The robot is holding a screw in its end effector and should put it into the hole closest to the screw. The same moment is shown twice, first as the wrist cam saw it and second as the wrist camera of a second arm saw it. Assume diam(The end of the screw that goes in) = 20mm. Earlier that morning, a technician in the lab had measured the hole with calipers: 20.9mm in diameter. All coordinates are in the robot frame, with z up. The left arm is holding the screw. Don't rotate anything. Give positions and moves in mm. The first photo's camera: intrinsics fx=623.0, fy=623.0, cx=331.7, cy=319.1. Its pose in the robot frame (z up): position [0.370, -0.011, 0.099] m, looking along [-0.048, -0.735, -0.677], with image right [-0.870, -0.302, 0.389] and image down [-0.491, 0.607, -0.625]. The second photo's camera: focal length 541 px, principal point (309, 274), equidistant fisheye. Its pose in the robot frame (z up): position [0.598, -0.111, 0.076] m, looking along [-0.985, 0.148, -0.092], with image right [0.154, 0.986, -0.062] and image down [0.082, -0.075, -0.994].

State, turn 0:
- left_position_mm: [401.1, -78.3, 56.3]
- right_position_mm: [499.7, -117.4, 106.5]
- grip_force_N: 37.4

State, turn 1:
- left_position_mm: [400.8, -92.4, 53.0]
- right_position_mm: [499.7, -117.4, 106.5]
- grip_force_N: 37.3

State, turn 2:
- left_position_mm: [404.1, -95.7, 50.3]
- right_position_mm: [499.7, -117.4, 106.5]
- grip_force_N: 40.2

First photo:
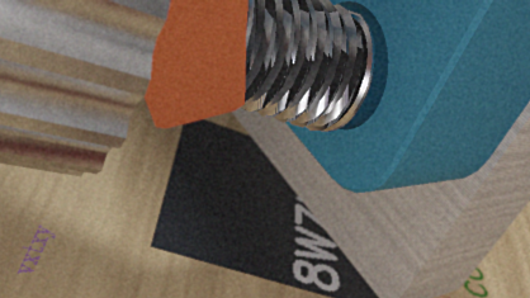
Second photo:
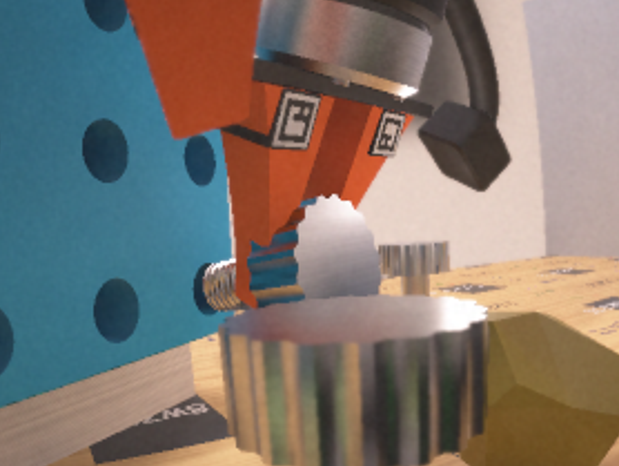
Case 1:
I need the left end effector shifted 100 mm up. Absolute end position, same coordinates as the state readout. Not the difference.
[404.1, -95.7, 150.3]
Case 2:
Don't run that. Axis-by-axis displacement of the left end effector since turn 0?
[3.0, -17.4, -6.0]
